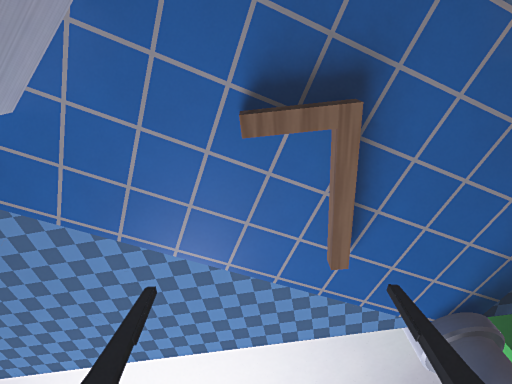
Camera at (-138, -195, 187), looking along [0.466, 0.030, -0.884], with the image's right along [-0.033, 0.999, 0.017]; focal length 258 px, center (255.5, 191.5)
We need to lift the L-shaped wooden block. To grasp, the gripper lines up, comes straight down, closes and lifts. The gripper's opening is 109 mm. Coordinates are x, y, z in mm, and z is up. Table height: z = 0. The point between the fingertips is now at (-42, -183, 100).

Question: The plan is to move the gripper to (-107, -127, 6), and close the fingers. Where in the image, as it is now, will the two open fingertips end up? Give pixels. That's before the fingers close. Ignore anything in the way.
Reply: (270, 111) and (428, 111)

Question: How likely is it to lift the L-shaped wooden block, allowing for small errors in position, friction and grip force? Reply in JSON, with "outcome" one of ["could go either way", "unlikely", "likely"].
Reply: {"outcome": "unlikely"}

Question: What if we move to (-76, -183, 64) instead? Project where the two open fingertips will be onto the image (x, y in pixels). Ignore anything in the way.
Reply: (169, 189) and (373, 189)

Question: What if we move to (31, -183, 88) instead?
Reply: (179, 354) and (348, 352)
